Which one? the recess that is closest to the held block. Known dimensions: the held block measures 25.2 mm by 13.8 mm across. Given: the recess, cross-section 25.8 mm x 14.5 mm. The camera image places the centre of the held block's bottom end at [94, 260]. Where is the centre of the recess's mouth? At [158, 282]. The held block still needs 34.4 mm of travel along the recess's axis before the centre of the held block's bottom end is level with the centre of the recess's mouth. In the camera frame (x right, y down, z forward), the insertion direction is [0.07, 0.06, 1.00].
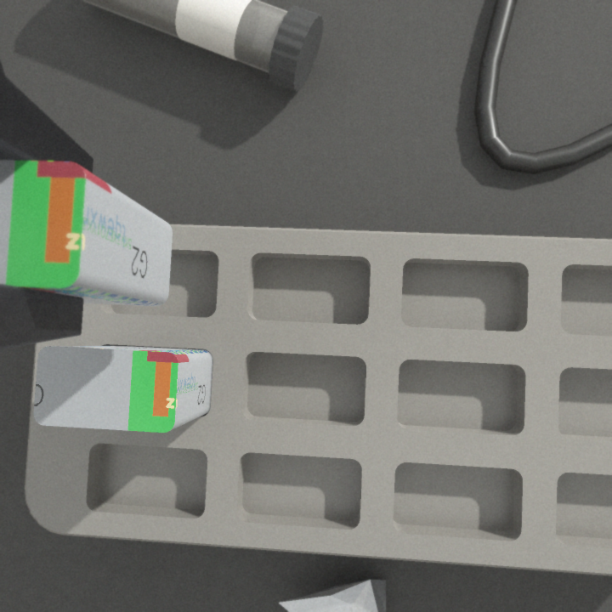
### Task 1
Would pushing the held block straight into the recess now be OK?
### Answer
Yes. It's lined up and straight, so push it straight in.

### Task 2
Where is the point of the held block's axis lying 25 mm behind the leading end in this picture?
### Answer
[7, 233]

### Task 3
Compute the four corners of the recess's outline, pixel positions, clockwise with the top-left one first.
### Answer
[103, 246], [219, 251], [215, 318], [98, 312]

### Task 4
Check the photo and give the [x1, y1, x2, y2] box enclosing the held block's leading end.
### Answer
[15, 215, 173, 306]

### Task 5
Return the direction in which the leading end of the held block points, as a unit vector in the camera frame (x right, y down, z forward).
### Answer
[0.08, 0.06, 1.00]

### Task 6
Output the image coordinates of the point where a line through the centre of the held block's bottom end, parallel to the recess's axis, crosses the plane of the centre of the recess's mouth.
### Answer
[160, 282]

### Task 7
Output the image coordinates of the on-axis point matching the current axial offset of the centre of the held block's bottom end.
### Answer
[92, 260]

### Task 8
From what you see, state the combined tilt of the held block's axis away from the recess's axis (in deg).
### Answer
0°
